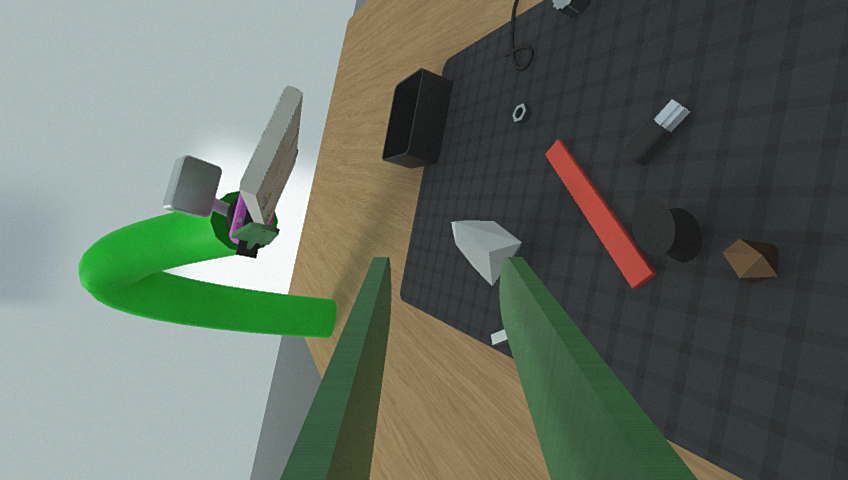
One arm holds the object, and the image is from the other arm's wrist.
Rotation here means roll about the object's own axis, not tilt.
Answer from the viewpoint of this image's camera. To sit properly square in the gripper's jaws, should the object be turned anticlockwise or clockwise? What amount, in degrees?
10° anticlockwise
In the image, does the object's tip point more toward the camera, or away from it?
Toward
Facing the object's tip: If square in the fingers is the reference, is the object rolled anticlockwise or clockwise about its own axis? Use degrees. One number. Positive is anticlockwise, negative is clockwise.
-10
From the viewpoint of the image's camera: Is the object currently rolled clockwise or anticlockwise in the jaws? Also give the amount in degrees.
10° clockwise
